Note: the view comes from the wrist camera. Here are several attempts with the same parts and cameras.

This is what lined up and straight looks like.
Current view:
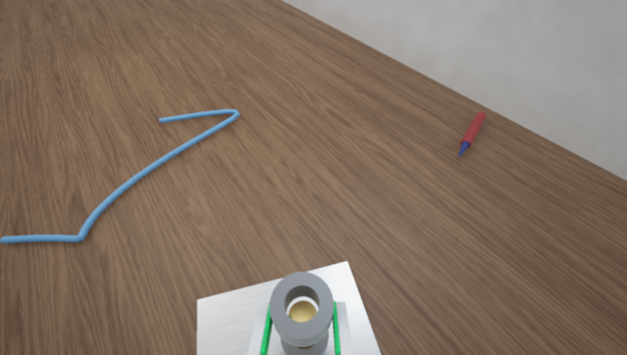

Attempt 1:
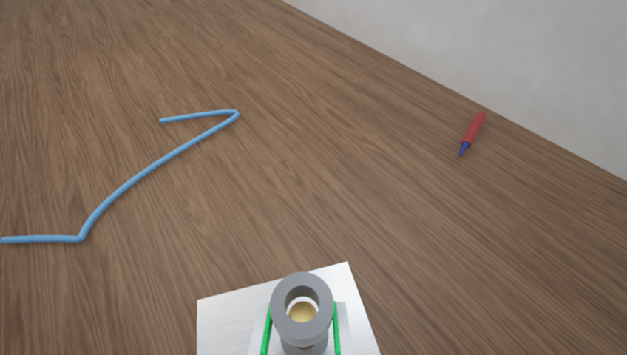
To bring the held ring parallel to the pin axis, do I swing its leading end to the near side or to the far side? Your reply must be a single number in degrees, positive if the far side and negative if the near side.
0
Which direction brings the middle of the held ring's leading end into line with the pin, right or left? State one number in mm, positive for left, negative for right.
0.1
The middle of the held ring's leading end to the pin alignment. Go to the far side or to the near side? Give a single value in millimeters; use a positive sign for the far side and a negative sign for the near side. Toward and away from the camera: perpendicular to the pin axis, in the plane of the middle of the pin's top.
-0.1
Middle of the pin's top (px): (302, 315)

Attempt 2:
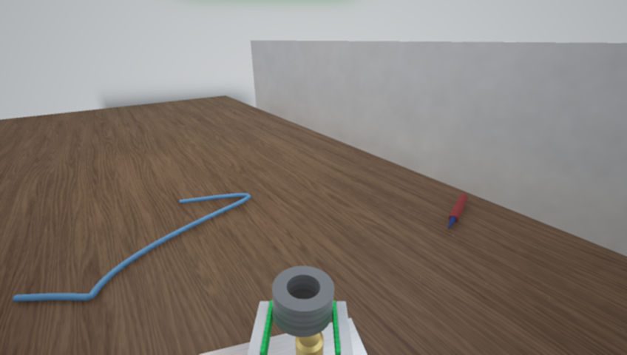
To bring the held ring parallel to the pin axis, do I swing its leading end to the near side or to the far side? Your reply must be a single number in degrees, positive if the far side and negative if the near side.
4
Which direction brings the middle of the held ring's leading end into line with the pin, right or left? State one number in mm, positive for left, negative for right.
-3.7
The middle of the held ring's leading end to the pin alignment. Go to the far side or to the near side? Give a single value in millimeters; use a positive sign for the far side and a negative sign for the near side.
-0.3
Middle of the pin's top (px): (309, 336)

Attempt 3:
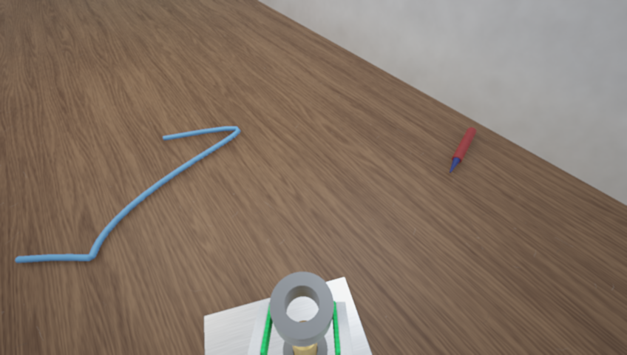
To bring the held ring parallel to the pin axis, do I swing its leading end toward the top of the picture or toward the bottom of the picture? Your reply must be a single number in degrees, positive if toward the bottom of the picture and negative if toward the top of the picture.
0
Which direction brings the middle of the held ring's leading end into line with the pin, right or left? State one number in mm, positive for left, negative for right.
0.0
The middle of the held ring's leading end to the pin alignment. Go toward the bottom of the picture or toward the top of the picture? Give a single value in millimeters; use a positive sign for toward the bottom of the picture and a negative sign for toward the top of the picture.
4.2
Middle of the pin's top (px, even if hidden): (303, 334)

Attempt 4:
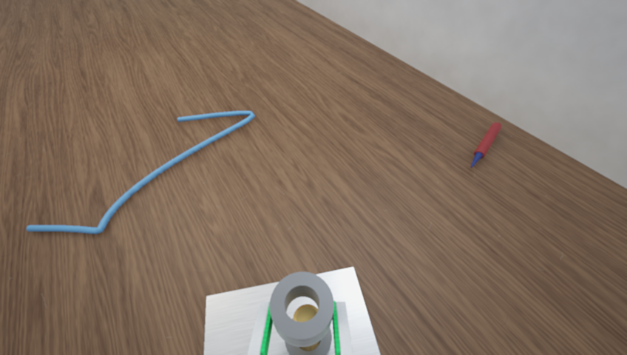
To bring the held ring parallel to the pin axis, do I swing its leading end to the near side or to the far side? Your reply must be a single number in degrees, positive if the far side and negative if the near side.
0
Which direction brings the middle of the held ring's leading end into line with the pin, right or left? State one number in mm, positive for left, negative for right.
-2.3
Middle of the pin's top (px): (307, 317)

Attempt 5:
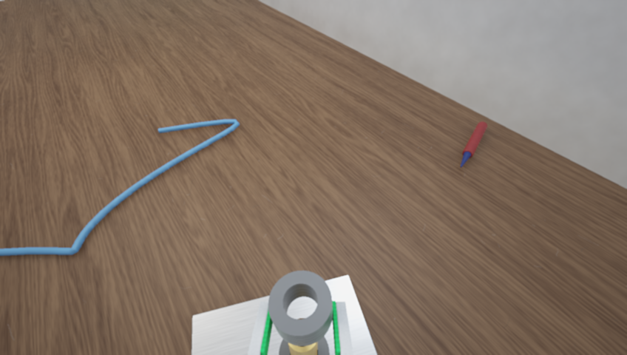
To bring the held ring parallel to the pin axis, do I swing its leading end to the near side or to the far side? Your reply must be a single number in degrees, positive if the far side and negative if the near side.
2
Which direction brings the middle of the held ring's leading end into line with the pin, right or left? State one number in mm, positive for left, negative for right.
1.5
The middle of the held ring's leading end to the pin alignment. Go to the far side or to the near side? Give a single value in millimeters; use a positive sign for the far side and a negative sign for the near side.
-9.6
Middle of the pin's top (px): (302, 333)

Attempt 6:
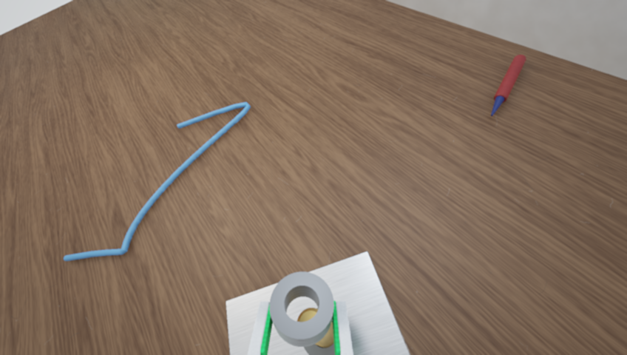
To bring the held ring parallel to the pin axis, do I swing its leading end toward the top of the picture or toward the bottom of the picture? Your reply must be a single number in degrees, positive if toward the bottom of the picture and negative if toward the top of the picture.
-7
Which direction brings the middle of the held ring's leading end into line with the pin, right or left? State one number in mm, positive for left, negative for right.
-3.3
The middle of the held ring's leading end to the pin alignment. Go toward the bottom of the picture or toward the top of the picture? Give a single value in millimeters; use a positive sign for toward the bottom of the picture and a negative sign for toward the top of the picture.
4.4
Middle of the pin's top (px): (310, 323)

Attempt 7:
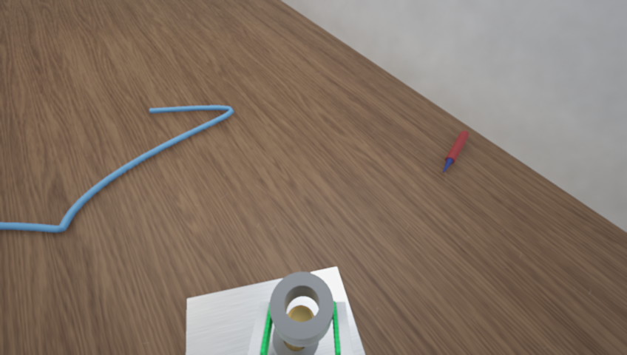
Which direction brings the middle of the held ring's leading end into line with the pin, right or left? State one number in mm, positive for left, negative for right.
0.0
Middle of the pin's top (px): (301, 318)
